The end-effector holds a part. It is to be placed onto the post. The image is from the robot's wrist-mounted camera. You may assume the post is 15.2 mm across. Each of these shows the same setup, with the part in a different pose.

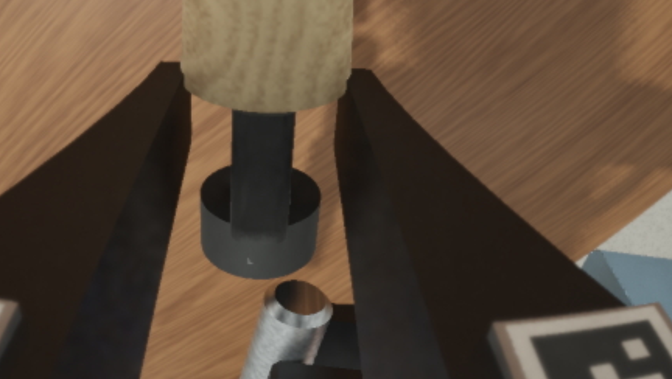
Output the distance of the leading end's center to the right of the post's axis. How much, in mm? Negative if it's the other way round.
-12.0
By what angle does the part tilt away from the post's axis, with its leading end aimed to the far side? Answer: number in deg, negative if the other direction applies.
4
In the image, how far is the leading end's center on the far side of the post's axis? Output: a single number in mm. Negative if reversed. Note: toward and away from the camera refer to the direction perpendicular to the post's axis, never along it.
9.1
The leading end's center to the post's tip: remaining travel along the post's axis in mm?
4.5 mm

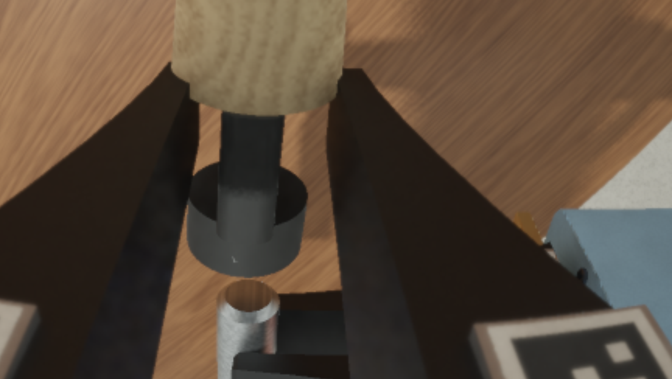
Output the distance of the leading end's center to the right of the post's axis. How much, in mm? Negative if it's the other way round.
-1.3
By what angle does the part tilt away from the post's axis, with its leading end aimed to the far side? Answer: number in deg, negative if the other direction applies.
0
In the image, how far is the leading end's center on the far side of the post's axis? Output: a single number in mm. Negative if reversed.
1.0
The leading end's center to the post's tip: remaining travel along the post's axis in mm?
16.8 mm

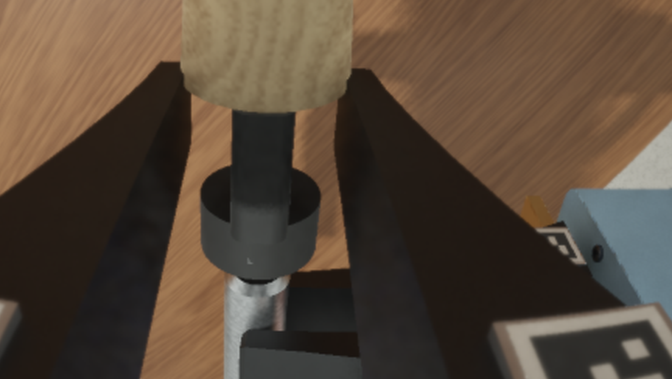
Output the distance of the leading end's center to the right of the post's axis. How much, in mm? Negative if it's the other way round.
0.0
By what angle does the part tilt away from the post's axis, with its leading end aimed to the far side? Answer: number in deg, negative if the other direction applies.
0
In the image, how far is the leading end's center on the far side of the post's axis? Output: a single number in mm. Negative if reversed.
0.0
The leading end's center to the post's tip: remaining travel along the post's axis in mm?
7.9 mm

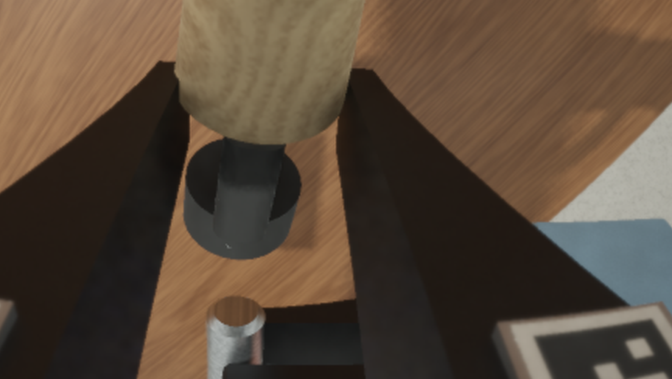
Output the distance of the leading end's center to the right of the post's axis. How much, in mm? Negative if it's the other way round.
0.0
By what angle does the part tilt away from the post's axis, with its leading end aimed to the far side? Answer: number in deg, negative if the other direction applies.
15
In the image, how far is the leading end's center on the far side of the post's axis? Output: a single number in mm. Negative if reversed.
4.6
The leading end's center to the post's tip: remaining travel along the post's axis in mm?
27.5 mm

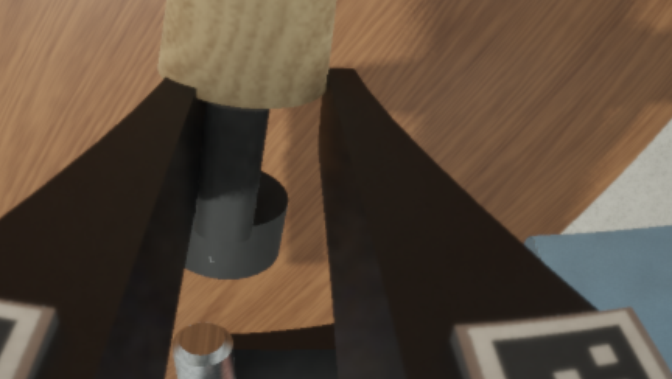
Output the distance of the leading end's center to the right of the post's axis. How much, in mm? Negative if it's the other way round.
7.0
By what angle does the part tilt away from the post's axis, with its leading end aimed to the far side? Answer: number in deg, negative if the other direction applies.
-1
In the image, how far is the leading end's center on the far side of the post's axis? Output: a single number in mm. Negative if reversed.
1.9
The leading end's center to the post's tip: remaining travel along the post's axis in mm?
28.7 mm

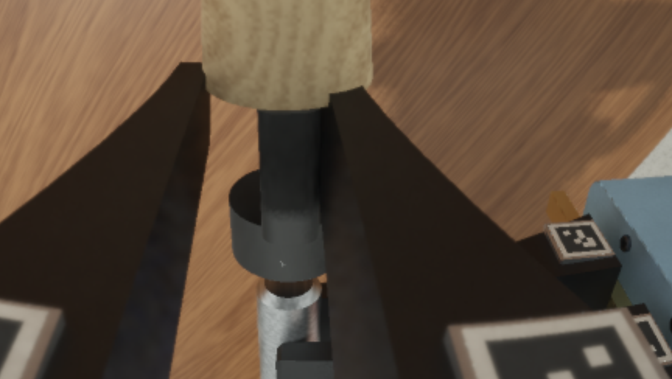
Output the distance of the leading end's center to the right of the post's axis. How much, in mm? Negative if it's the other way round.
0.3
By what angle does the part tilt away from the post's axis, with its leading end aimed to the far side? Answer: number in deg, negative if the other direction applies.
0
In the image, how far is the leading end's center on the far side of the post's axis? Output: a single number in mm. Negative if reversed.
0.3
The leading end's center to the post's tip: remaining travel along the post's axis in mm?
10.6 mm
